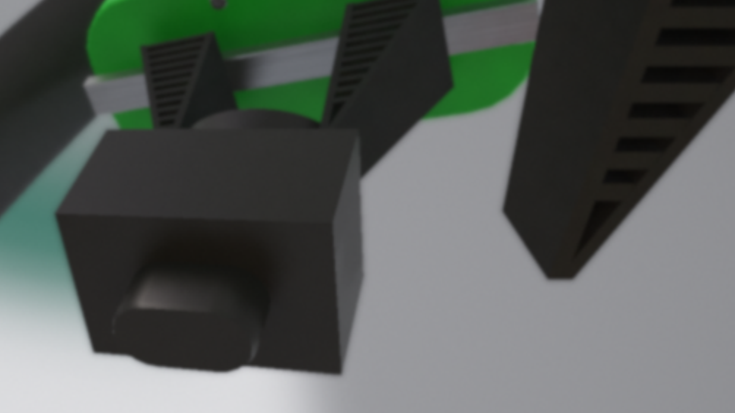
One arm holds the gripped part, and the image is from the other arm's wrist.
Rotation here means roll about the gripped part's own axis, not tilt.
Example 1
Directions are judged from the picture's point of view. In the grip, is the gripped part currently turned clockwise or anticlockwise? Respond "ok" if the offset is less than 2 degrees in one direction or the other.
clockwise
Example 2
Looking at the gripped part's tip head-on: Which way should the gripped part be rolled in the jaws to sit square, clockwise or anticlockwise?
anticlockwise
